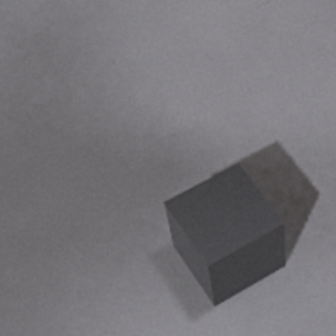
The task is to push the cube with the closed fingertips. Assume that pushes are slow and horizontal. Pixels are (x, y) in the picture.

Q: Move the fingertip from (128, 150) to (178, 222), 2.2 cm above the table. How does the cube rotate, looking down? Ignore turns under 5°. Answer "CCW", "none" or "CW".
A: CCW
